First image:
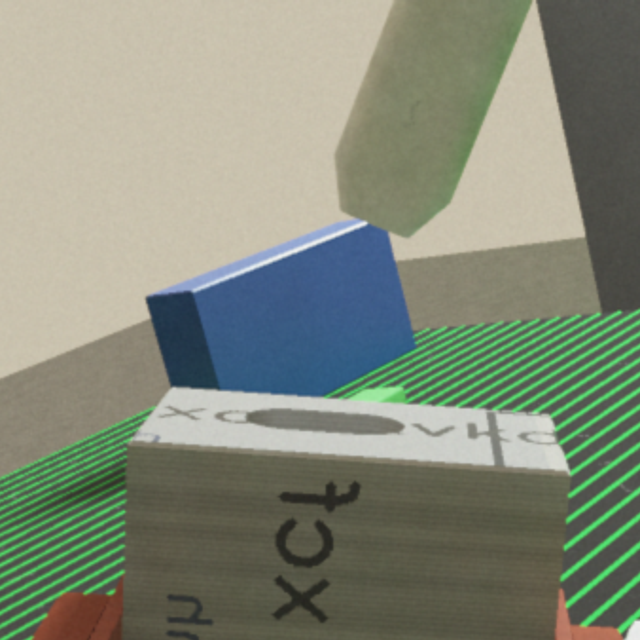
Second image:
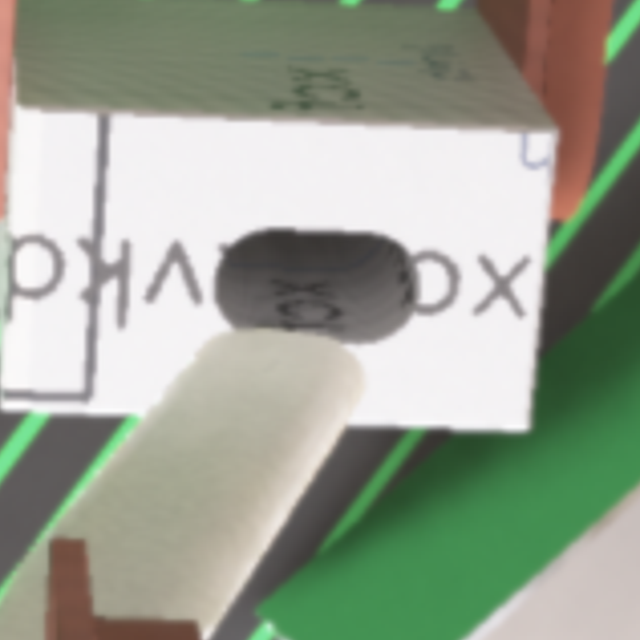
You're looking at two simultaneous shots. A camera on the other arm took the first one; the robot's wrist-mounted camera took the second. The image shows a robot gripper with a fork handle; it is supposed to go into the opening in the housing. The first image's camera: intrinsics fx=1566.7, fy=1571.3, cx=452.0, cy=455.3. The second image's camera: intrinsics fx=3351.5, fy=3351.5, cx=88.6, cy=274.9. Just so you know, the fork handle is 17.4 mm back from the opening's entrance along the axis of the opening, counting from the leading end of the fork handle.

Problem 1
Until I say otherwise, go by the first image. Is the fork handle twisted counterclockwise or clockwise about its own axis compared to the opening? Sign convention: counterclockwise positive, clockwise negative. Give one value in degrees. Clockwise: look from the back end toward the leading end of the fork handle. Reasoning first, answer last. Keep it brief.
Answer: Across its leading end, its midline runs from (339, 209) to (408, 238)
Matched to the opening, that would run from (339, 209) to (408, 238)
So it's rolled about 0°
Answer: 0

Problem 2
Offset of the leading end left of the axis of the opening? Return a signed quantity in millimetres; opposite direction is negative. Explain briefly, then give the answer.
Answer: Leading end at (374, 224), opening at (325, 421)
Gap along the axis ≈ 17.4 mm
Pushed straight in, it lands at (361, 426)
Its miss has a component of 36.7 px right
Scale that way ≈ 11.57 px/mm
Offset = 36.7 / 11.57 = 3.2 mm
Answer: -3.2

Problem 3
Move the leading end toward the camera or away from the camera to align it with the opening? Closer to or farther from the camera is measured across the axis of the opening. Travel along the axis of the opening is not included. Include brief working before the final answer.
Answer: The first image: leading end at (374, 224), opening at (325, 421)
The second image: leading end at (296, 353), opening at (317, 286)
Let g be the gap along the axis, d the offset away from the first image's camera, and s the offset to the right in the first image
s ≈ 3.2 mm
In the first image it looks 16.7 mm out along the axis: 0.97 g + 0.23 d = 16.7
In the second image it looks 3.4 mm out along the axis: 0.31 g + 0.89 d - 0.33 s = 3.4
Solving: g = 17.5 mm, d = -1.1 mm
Answer: Away

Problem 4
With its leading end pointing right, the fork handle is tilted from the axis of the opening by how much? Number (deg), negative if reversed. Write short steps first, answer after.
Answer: Leading end at (374, 224)
10 mm back along its center line: (419, 110)
If it were straight, that would be at (382, 101)
The difference has a component of 37.9 px right
At about 12.19 px/mm, that's 37.9 / 12.19 = 3.1 mm
Its back end leans asin(3.1 / 10) = 18° that way, so its leading end points left
Answer: -18
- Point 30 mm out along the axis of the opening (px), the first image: (345, 65)
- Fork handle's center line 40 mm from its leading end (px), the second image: (123, 587)
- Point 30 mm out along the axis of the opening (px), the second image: (371, 441)
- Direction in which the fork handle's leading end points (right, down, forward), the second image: [0.27, -0.27, 0.92]
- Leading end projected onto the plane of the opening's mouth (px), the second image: (270, 270)

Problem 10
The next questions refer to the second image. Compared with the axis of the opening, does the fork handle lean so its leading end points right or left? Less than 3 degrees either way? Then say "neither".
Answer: Right

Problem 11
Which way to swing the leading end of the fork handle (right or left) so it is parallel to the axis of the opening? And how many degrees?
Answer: Left, 17 degrees

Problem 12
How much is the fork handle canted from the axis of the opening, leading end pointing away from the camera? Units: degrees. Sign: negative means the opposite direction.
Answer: 7

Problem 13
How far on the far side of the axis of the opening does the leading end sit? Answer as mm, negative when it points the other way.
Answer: -2.1

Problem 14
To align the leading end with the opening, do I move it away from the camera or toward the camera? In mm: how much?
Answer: Away, 2.1 mm
